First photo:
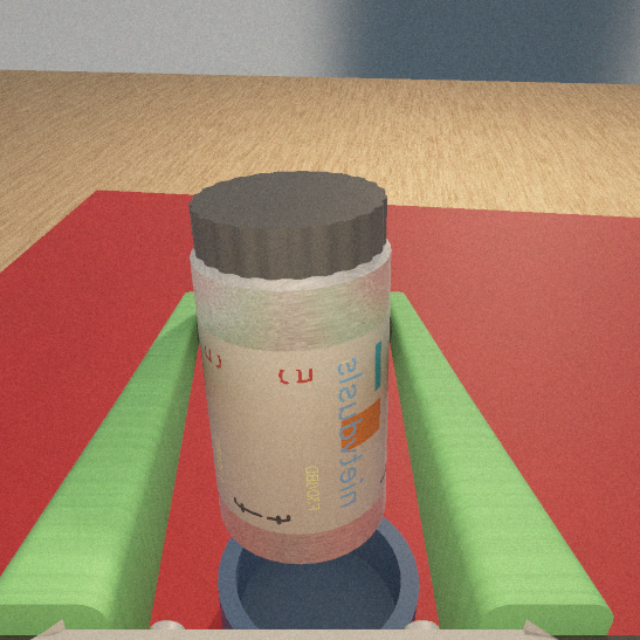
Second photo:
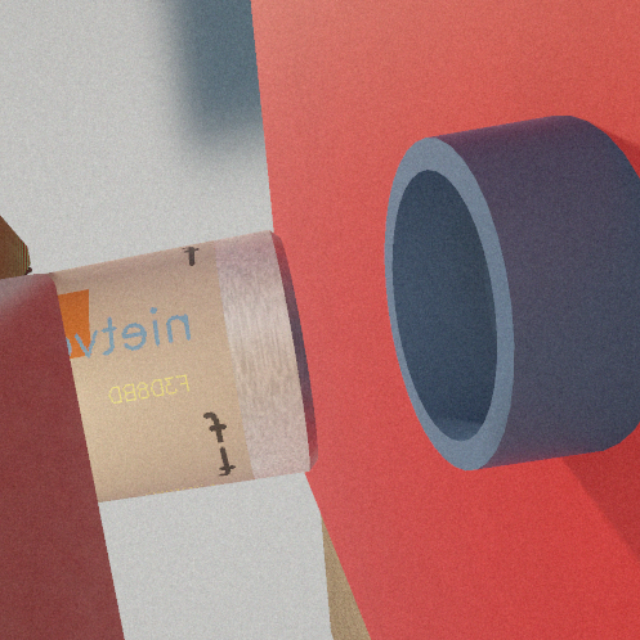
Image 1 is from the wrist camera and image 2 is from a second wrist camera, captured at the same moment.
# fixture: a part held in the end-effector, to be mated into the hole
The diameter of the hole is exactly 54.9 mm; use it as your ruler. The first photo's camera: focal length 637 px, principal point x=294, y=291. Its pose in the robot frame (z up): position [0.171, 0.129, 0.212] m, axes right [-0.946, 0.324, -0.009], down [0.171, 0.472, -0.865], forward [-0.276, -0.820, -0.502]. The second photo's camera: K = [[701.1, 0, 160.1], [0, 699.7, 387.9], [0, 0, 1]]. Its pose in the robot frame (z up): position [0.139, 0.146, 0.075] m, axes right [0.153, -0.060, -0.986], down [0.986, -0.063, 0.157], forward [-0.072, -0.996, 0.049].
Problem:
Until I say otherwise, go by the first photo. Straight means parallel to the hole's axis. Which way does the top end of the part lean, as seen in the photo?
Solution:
Left

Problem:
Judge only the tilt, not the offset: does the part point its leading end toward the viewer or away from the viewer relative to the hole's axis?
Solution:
Toward

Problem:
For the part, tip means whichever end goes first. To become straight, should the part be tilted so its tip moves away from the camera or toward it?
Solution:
It should be tilted so its tip moves away from the camera.

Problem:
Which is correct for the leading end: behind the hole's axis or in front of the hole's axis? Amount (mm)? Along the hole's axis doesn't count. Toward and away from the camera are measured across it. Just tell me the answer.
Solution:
4.2 mm behind
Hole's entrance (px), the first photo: x=317, y=571
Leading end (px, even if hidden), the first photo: x=302, y=502
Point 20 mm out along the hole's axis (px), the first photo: x=318, y=530
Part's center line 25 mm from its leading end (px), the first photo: x=299, y=438
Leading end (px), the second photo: x=297, y=349
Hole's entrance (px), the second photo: x=435, y=308
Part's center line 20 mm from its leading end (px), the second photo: x=205, y=365
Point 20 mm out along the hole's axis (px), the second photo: x=337, y=324
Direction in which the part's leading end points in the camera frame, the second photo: [0.98, -0.17, -0.14]
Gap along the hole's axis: 28.1 mm
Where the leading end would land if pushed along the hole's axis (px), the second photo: x=429, y=328
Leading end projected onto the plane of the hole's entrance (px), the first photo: x=302, y=560
